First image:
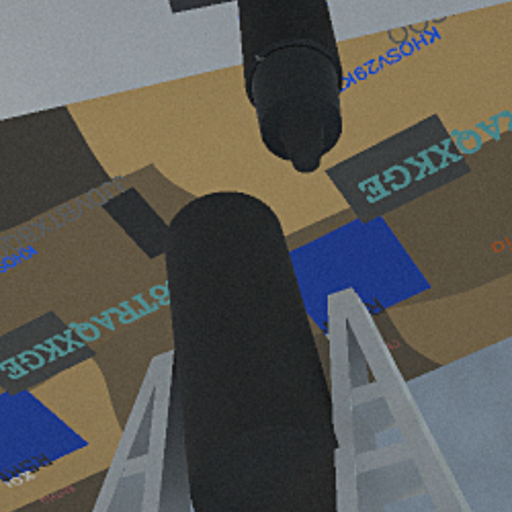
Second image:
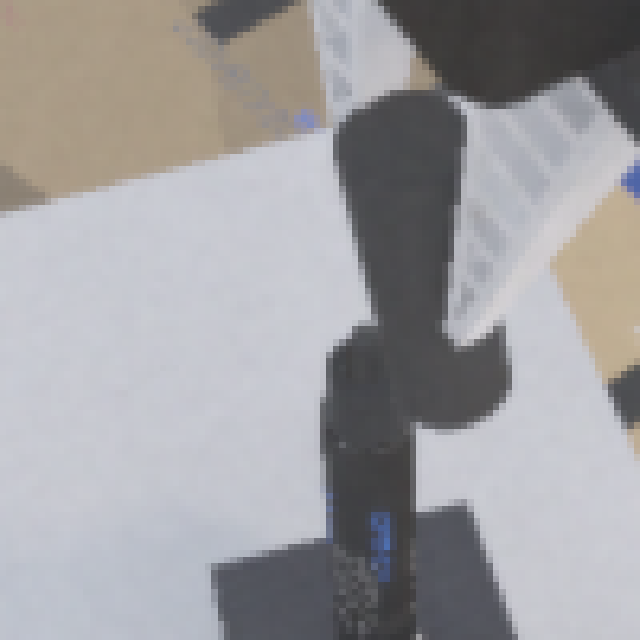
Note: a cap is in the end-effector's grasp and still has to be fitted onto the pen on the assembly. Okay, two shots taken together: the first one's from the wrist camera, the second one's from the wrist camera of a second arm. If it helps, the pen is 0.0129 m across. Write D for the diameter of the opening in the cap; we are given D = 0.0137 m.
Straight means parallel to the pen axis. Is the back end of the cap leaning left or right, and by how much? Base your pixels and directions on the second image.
Left, 8°

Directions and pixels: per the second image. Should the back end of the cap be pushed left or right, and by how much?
Right, 8°

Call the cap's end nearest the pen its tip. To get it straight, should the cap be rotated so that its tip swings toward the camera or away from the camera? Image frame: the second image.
Away from the camera

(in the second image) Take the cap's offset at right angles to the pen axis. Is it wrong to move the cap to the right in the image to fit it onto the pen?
Yes

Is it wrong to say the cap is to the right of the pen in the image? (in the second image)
No

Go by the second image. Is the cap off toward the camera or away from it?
toward

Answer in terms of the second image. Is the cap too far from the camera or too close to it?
Too close to the camera, by 10.4 mm.
